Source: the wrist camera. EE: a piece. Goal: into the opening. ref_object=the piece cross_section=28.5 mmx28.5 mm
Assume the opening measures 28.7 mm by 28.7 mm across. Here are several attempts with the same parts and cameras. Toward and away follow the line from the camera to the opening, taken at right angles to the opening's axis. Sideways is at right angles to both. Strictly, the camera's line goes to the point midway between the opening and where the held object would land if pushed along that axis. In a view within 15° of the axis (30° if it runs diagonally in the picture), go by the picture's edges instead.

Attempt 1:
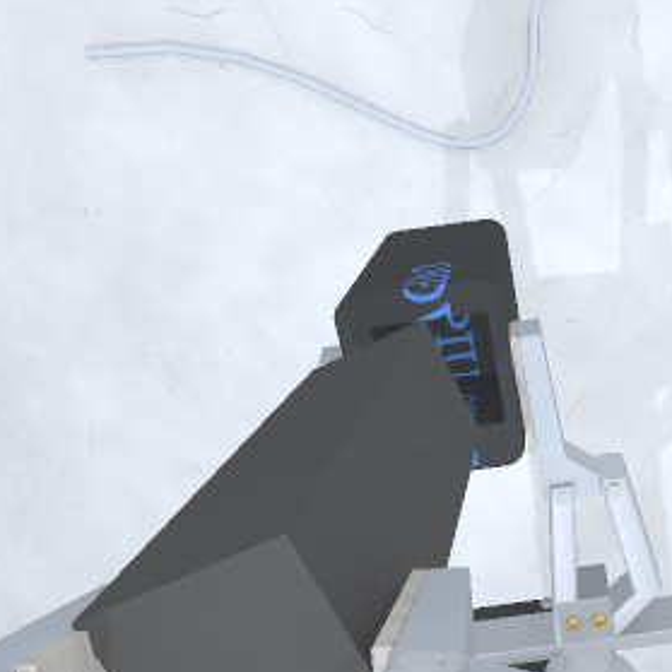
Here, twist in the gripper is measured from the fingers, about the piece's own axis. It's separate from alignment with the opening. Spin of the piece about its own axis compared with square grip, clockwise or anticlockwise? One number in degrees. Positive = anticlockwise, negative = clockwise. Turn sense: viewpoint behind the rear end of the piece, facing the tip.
22
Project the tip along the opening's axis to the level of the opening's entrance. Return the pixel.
(407,374)

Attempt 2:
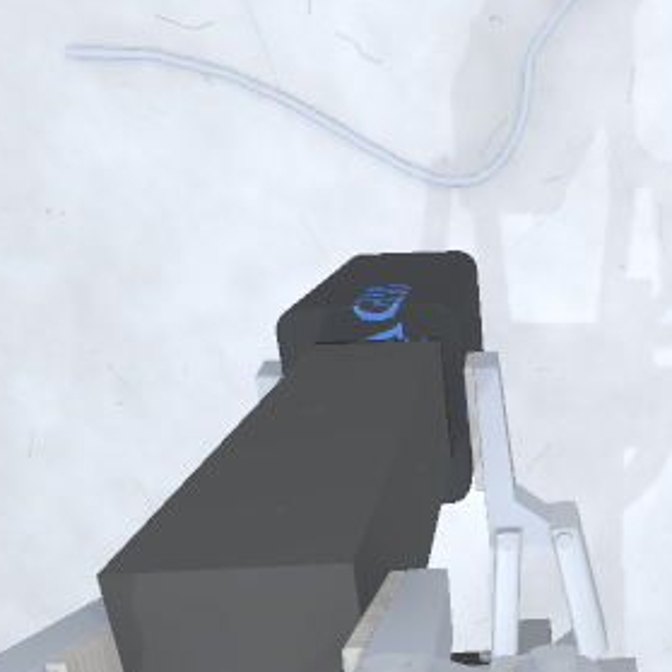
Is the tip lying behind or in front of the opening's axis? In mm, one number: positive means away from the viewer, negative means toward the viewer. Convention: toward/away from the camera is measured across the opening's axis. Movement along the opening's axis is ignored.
0.0
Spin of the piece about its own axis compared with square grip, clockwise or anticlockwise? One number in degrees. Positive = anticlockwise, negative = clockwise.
0
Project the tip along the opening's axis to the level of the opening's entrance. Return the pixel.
(385,401)

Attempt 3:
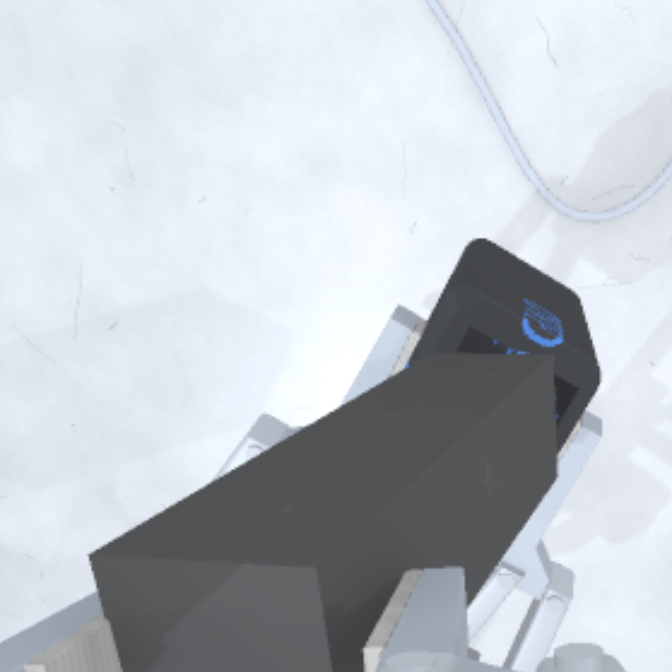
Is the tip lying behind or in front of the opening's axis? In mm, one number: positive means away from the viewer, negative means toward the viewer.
0.0
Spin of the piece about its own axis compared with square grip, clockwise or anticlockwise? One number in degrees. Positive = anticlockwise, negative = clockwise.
0
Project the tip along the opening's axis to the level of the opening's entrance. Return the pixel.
(496,410)

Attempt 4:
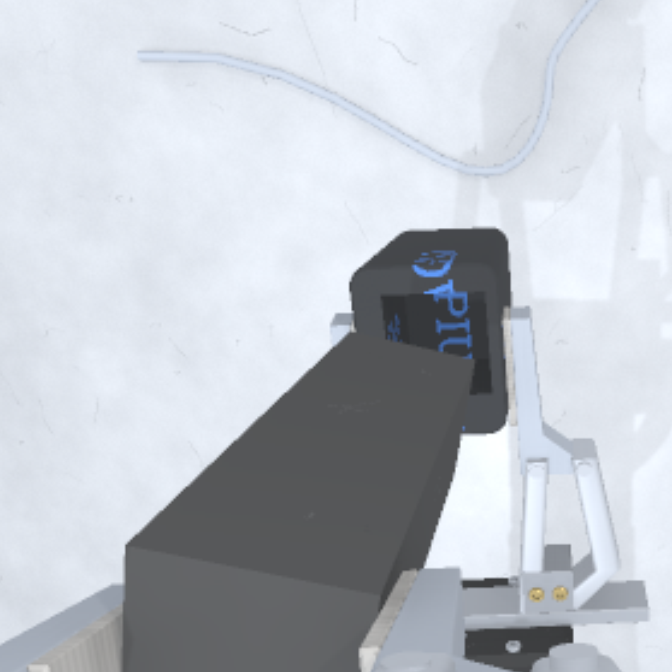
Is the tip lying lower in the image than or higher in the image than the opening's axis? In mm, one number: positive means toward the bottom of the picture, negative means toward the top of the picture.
2.1
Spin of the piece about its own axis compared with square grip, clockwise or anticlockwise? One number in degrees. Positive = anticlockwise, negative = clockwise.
-15
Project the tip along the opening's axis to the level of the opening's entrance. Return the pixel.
(428,353)

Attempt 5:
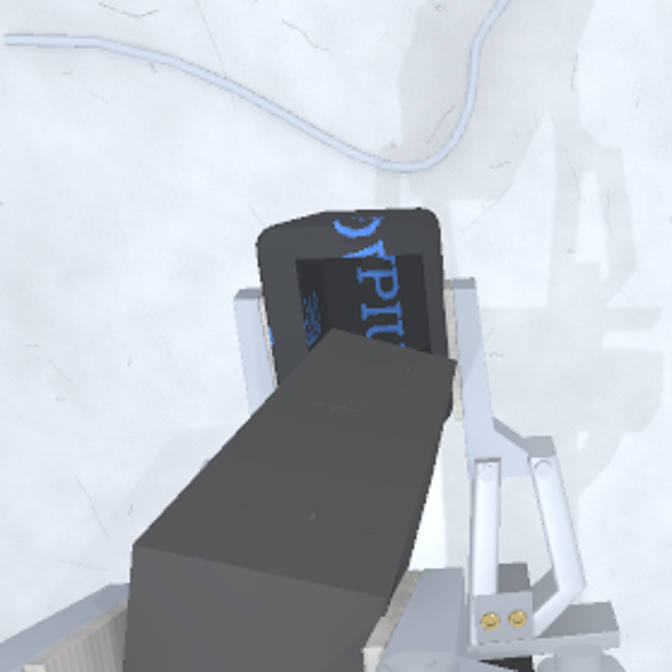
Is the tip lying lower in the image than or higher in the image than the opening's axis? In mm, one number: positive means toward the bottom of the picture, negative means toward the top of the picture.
17.4
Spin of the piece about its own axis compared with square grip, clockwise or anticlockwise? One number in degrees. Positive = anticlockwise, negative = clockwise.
-17
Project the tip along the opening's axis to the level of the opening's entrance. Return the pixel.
(387,394)

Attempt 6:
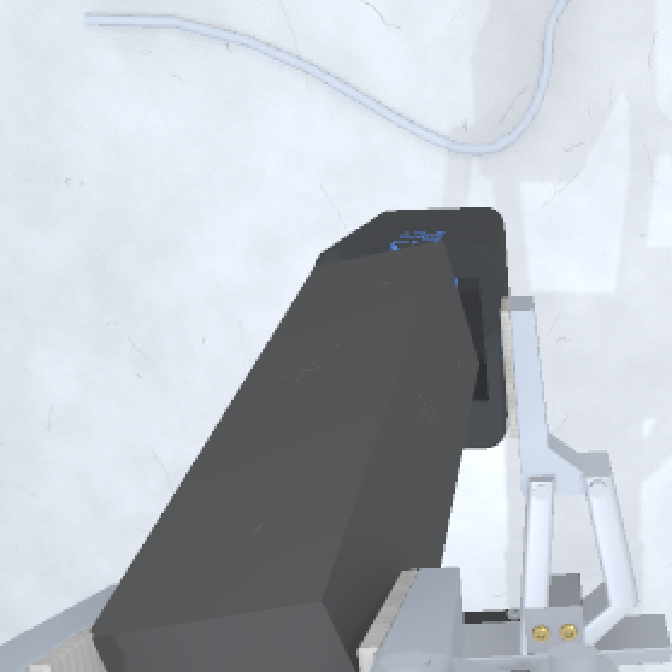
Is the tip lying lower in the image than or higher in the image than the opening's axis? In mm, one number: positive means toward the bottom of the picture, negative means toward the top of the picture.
-8.1
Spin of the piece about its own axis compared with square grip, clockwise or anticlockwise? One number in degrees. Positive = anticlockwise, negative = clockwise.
10
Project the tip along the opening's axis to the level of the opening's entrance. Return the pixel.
(405,308)
